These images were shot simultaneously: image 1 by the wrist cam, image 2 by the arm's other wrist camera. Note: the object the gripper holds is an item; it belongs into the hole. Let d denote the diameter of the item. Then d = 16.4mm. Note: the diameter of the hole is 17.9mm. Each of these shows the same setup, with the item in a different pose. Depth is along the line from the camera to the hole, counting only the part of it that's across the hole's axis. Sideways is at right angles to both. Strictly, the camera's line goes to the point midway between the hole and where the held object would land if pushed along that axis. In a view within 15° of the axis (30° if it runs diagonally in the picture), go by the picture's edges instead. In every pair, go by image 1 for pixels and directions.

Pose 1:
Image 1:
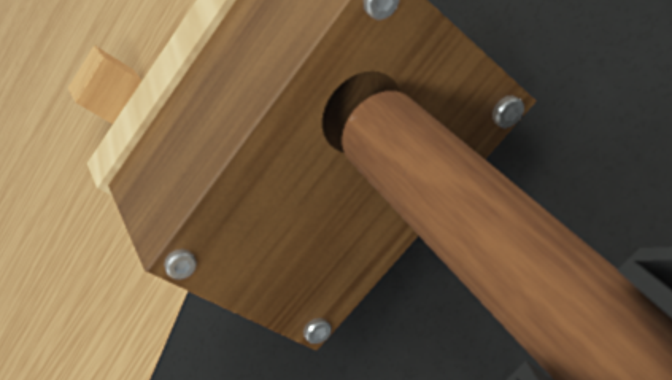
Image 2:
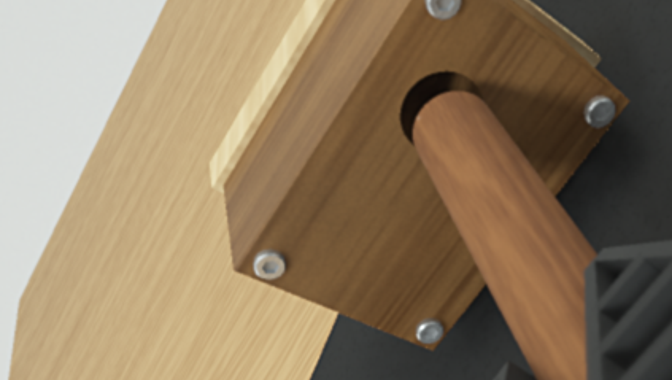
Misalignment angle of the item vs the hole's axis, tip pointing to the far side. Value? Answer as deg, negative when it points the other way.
0

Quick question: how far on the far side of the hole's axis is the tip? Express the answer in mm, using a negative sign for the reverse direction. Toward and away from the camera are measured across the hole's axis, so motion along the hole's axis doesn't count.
0.0
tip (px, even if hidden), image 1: (376, 127)
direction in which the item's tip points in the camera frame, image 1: [-0.30, -0.60, 0.74]

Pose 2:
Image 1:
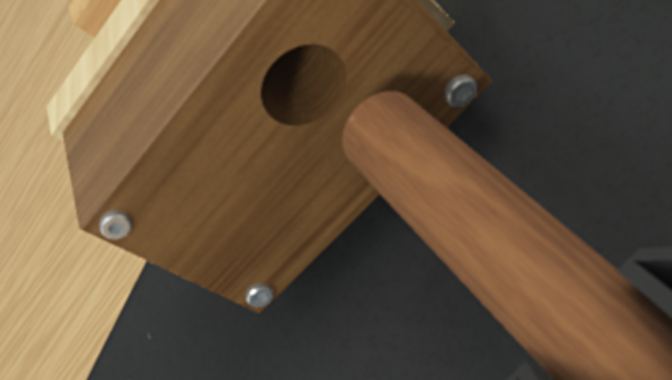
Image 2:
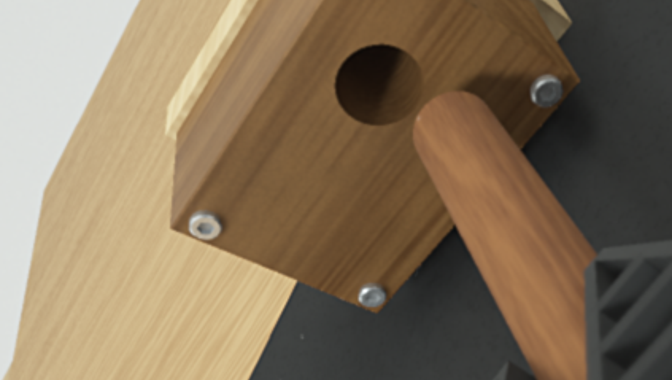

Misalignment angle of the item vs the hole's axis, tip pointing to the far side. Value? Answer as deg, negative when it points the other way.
3

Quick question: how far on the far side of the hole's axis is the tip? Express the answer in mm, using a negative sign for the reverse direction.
11.0
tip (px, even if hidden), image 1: (376, 127)
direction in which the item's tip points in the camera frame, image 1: [-0.30, -0.60, 0.74]

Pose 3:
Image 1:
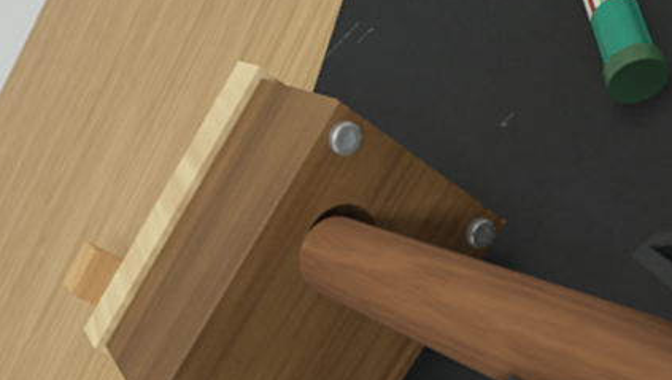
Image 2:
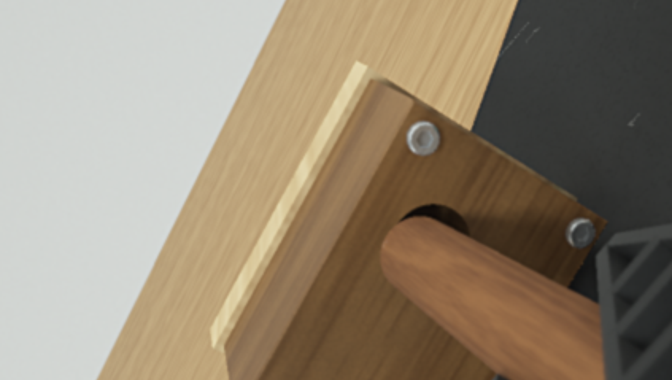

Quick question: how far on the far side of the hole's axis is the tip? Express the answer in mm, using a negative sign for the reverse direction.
-2.8
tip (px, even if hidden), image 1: (329, 253)
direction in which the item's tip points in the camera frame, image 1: [-0.39, -0.28, 0.88]

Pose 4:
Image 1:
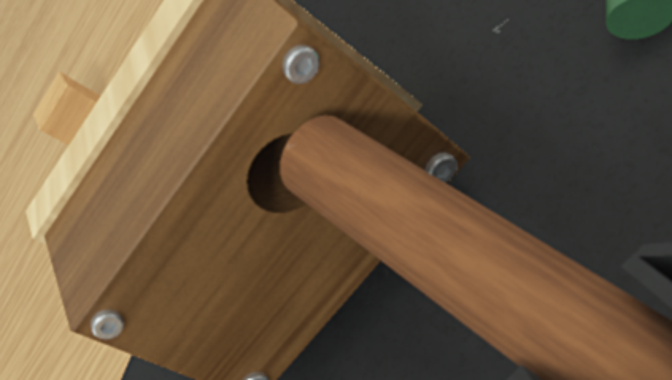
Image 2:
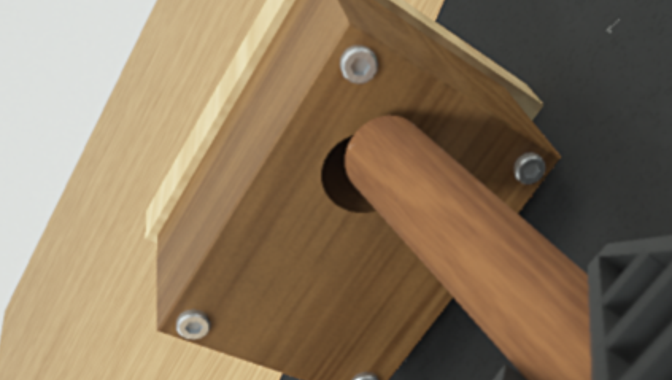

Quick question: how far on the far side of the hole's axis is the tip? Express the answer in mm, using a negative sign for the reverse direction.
-2.5
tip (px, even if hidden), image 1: (310, 152)
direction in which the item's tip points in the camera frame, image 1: [-0.48, -0.53, 0.70]

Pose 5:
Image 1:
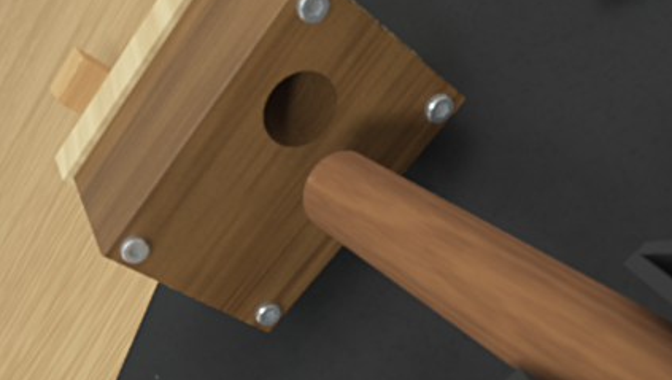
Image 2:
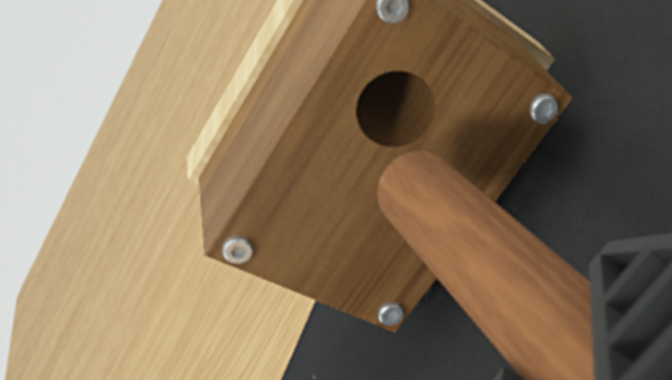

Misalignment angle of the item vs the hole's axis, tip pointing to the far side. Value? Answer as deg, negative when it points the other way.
2

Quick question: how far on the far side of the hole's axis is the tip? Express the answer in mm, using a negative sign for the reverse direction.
3.3
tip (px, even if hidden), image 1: (333, 187)
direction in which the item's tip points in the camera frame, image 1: [-0.40, -0.45, 0.80]

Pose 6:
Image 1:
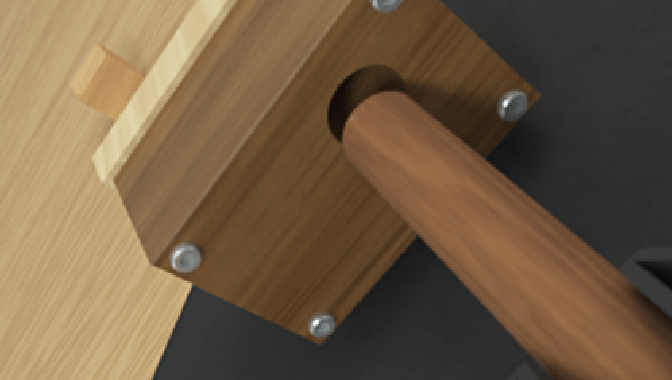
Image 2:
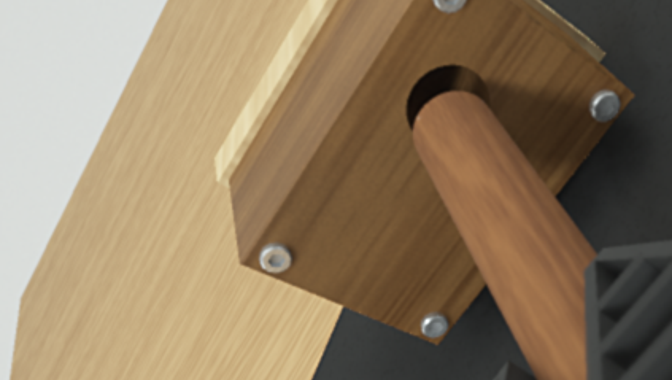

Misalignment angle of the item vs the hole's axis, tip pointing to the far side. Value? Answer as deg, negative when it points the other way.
0

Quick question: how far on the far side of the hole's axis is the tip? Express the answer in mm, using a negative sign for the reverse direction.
-0.6
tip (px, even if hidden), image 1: (376, 127)
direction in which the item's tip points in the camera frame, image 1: [-0.30, -0.60, 0.74]
